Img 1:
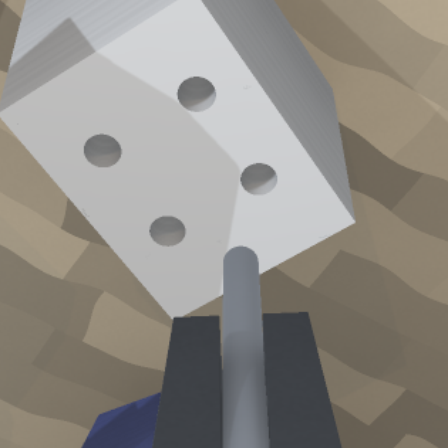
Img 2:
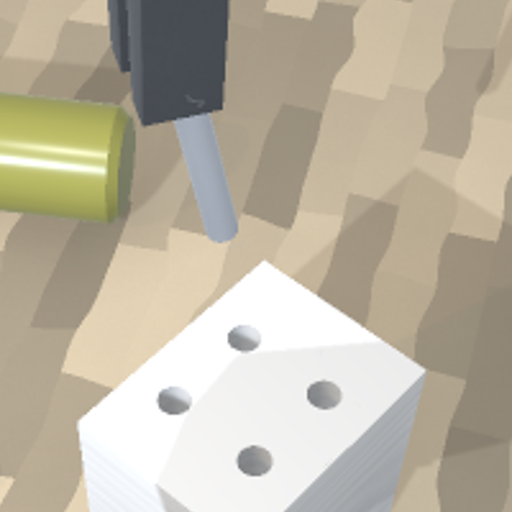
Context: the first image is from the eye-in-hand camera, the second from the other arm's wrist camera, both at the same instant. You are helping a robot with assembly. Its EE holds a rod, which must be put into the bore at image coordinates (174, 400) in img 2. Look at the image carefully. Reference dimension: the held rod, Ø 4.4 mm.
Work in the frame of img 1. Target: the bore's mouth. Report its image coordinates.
(196, 94)

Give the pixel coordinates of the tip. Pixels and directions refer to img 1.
(240, 260)

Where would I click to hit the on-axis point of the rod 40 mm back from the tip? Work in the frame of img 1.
(245, 412)

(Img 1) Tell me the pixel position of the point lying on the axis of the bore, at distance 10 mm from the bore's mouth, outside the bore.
(196, 128)

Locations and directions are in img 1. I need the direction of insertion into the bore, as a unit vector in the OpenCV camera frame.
[-0.05, -0.63, 0.78]

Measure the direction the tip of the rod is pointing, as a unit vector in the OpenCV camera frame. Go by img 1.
[-0.04, -0.46, 0.89]

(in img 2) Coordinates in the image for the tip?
(223, 232)

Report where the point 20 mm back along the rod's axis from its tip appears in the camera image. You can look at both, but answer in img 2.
(195, 129)

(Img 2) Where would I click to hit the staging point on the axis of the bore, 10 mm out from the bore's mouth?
(173, 360)

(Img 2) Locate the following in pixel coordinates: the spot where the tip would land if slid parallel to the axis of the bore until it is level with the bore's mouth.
(219, 361)

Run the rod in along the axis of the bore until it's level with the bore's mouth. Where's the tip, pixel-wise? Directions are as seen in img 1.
(235, 148)

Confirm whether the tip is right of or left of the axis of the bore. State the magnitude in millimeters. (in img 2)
Right, 6.8 mm

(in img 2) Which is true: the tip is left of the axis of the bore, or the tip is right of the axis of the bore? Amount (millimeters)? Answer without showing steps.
Right, 6.8 mm

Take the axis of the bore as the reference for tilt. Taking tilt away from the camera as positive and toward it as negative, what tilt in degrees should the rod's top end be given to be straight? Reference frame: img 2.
+4°

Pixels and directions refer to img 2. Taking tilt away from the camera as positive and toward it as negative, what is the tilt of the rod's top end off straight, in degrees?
-4°

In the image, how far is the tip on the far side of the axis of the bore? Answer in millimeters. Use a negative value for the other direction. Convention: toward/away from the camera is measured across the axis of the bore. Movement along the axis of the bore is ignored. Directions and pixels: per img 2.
7.4

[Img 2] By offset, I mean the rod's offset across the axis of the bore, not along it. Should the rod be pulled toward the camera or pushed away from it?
pulled

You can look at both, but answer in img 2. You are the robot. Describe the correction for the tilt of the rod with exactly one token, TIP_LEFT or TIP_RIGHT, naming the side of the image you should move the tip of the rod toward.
TIP_LEFT

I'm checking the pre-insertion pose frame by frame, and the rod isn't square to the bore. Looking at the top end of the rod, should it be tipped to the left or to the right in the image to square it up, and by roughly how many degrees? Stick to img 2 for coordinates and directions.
To the right, about 11°

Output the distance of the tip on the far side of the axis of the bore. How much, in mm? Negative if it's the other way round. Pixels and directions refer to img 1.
8.6

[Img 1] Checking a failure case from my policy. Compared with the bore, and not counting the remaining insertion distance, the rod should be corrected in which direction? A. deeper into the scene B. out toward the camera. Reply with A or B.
B

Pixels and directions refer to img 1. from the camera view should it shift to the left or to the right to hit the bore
to the left

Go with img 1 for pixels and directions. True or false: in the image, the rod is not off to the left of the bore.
True
